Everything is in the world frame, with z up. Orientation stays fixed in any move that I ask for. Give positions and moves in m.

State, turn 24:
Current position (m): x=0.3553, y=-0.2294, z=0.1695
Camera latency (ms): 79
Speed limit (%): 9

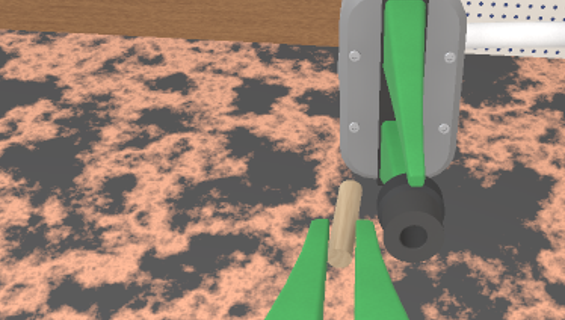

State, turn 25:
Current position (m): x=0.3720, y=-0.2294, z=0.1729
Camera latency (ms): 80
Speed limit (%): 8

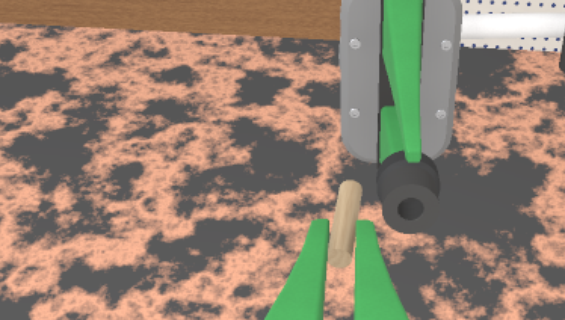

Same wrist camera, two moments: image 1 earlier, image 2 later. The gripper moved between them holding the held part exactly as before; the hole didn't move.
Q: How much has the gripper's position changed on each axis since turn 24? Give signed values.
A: x=0.0167, y=0.0000, z=0.0034
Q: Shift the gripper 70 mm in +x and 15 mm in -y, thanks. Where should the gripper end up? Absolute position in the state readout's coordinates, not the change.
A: x=0.4420, y=-0.2444, z=0.1729
